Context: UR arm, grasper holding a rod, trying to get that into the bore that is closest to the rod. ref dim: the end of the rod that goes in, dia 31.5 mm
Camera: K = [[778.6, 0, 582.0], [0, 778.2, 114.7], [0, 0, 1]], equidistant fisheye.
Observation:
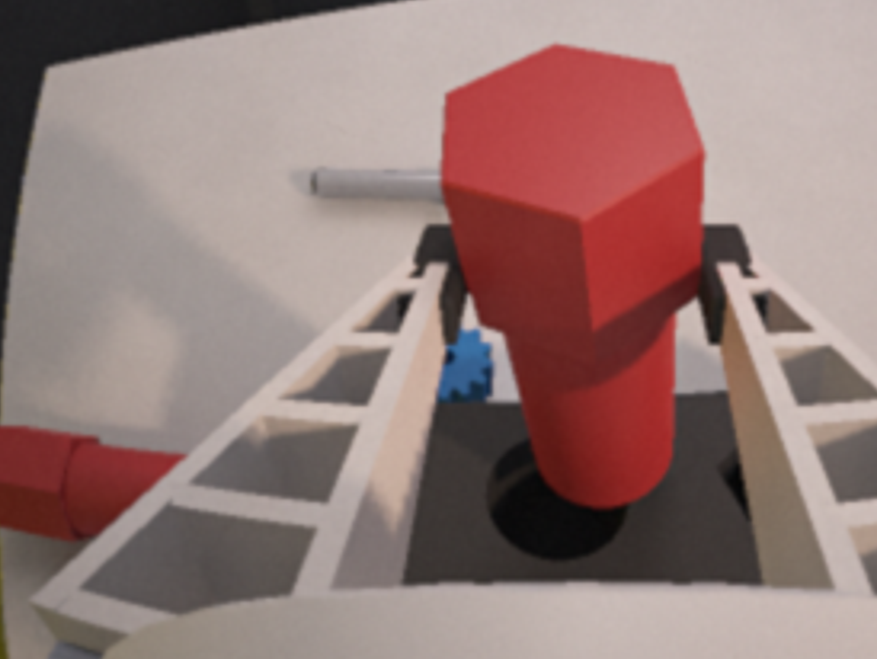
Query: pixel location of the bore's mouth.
(557, 495)

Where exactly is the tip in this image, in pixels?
(603, 445)

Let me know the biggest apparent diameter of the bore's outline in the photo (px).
143

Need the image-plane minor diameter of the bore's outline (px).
126

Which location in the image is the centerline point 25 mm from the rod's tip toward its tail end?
(597, 389)

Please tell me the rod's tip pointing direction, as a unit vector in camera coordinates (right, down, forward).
[0.08, 0.79, 0.61]

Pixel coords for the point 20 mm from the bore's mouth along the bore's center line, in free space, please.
(564, 458)

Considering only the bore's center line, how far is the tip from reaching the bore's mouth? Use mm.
5.3 mm

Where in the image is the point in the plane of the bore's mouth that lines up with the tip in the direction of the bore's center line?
(601, 455)

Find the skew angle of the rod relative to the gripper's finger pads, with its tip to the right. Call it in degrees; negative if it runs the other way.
4

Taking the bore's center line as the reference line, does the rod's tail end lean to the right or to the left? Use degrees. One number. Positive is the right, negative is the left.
-10

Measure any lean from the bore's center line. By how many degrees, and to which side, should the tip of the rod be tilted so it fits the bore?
10° to the left

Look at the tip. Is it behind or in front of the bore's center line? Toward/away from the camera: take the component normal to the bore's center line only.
behind

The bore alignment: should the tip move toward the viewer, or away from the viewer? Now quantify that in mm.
12.7 mm toward
